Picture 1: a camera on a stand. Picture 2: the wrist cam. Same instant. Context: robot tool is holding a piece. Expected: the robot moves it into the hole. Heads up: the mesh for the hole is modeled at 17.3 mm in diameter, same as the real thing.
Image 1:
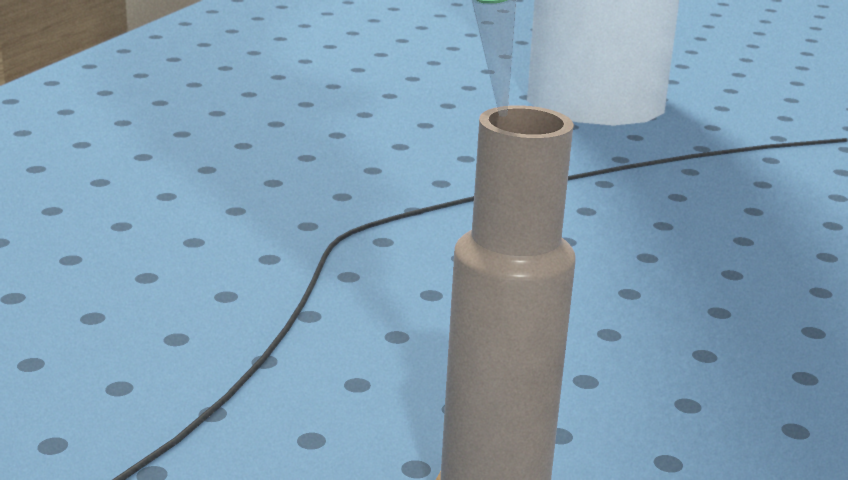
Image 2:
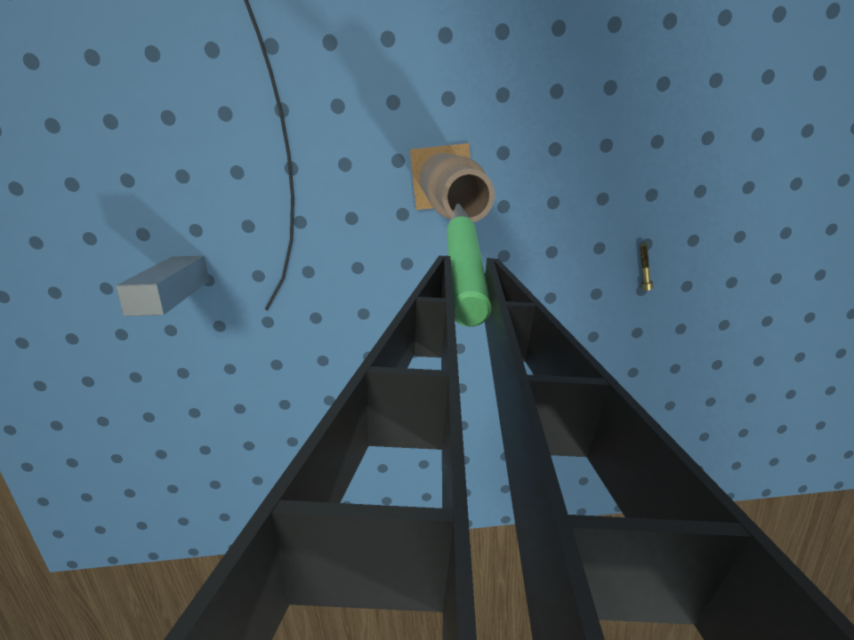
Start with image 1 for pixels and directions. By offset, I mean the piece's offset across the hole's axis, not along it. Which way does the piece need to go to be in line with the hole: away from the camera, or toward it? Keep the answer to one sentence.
It needs to go away from the camera.
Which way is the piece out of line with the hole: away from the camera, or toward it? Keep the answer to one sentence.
It is out of line toward the camera.
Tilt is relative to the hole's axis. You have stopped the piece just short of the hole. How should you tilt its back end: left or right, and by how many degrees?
Right, 8°
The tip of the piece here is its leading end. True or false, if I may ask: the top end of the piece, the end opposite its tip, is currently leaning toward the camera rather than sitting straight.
True
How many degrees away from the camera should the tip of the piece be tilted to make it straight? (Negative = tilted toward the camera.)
-7°
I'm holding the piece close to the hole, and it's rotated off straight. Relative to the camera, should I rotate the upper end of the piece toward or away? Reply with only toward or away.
away
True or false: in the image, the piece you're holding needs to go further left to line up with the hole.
False
